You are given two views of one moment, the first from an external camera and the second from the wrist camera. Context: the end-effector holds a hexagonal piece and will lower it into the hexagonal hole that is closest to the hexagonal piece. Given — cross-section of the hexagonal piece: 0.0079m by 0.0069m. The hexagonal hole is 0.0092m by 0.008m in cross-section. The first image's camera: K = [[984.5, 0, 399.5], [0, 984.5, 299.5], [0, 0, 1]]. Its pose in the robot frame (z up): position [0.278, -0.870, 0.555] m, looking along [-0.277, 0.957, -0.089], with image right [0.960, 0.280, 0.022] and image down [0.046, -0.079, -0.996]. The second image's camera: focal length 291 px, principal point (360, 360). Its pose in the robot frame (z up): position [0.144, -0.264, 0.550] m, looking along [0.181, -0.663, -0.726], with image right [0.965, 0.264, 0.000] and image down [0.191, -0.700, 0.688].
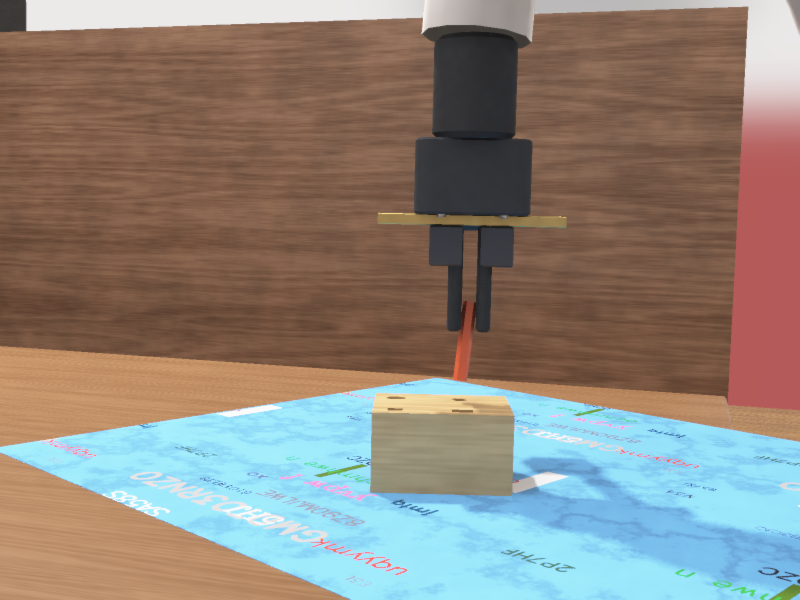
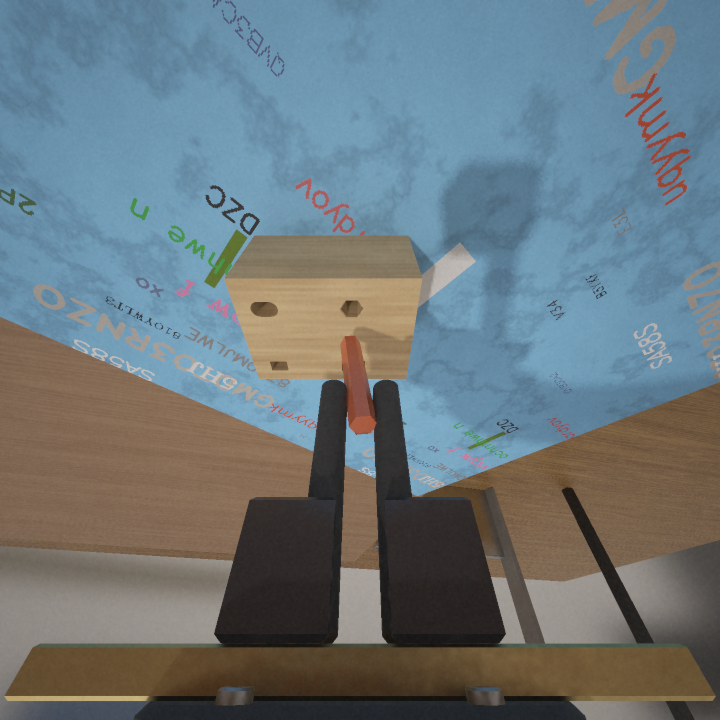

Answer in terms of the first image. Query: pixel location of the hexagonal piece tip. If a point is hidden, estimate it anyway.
(459, 380)
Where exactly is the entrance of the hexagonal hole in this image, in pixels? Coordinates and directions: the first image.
(459, 399)
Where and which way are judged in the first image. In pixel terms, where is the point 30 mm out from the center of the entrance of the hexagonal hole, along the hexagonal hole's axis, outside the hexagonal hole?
(461, 347)
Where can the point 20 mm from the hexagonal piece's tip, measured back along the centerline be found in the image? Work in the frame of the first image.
(464, 345)
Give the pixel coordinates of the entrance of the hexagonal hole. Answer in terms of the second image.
(351, 309)
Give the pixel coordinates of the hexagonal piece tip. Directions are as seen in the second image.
(350, 343)
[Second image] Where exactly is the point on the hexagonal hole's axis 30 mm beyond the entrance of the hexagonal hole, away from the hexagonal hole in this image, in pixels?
(350, 359)
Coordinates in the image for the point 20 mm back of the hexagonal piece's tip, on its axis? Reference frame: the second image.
(354, 372)
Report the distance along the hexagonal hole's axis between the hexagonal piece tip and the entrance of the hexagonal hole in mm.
12 mm
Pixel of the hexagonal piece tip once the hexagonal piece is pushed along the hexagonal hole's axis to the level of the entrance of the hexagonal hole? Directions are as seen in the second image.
(350, 325)
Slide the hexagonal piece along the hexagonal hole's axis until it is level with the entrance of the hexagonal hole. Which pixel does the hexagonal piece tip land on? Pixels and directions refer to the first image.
(459, 402)
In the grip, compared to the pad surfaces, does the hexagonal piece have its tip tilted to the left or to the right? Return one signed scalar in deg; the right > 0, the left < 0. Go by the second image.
-6
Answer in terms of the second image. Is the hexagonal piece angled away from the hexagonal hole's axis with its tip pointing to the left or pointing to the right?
Left
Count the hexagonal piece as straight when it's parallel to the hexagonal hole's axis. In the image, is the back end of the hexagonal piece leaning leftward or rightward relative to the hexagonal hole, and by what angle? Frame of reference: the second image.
Rightward, 6°
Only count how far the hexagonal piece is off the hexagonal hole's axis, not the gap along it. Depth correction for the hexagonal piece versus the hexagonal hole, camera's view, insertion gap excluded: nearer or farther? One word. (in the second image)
nearer
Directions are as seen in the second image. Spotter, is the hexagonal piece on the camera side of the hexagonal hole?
No
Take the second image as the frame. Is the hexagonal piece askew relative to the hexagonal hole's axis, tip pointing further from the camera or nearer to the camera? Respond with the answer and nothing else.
Further
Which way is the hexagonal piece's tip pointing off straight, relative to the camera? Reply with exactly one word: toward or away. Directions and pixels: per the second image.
away
